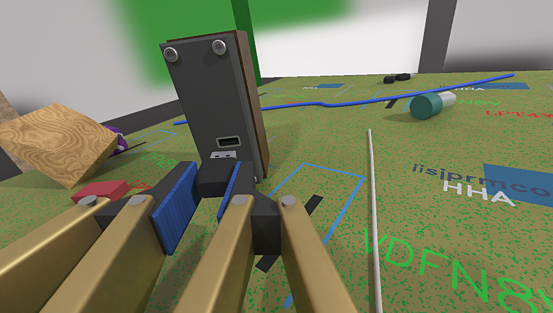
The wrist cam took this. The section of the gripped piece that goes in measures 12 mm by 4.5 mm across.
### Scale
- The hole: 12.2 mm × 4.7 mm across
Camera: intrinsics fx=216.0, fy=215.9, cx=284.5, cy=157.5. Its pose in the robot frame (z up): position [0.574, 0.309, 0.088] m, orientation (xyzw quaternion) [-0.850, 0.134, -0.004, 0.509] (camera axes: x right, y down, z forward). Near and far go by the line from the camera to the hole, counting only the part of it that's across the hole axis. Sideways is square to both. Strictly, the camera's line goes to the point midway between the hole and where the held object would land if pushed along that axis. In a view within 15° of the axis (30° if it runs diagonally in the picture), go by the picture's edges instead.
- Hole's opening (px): (228, 141)
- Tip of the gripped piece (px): (224, 154)
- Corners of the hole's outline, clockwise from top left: (217, 139), (237, 137), (239, 144), (219, 146)
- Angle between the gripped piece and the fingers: 7 deg
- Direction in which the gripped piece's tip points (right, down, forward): [-0.12, -0.47, 0.88]
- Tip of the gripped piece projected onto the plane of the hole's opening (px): (232, 140)
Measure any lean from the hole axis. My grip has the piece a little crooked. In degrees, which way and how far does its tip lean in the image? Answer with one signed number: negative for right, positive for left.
5°
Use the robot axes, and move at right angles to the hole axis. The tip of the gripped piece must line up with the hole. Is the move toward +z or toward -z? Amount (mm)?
-z, 0.6 mm
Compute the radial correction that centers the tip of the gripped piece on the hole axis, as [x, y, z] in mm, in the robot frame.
[-2.2, 0.5, -0.6]
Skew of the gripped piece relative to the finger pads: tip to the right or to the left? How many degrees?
Left, 7 deg
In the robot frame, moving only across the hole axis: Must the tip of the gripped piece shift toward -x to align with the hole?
Yes
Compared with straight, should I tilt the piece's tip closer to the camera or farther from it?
Closer to the camera.
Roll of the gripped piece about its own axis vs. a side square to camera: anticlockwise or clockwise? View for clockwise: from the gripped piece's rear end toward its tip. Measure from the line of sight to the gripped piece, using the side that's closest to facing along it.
Anticlockwise
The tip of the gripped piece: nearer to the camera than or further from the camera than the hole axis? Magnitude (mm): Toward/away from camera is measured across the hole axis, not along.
Nearer, 1.9 mm
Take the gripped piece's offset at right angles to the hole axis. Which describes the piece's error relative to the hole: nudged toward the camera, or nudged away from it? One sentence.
It's nudged toward the camera.
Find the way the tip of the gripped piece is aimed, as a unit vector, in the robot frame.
[0.12, 0.99, 0.00]
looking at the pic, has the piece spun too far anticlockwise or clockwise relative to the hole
clockwise
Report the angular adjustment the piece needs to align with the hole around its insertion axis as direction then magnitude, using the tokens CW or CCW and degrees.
CCW 7
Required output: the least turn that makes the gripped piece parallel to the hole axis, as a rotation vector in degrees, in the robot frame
[0, 0, -7]
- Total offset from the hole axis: 2.3 mm
